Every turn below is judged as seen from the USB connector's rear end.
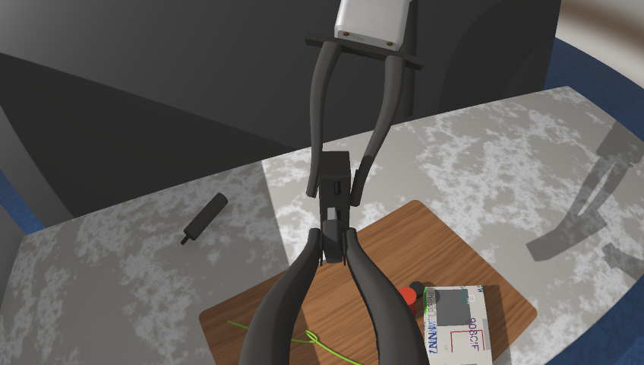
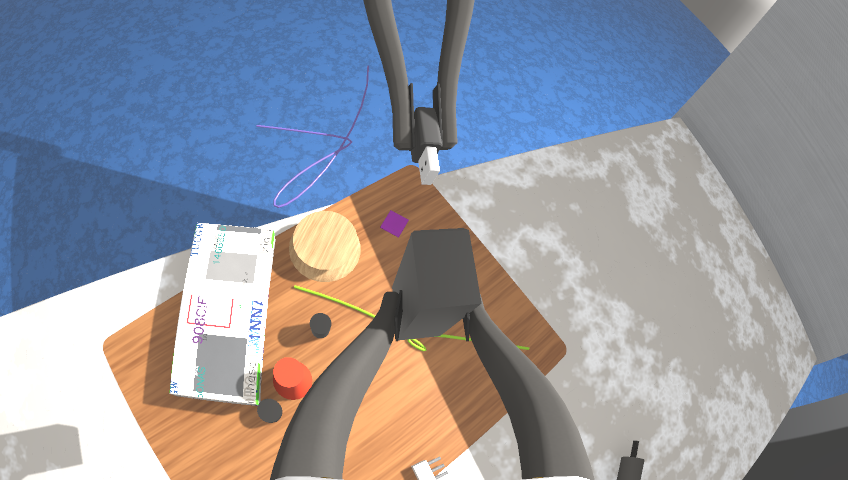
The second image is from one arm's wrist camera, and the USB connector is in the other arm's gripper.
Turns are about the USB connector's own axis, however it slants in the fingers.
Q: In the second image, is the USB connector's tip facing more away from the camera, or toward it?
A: toward

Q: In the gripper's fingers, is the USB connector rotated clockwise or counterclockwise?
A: counterclockwise
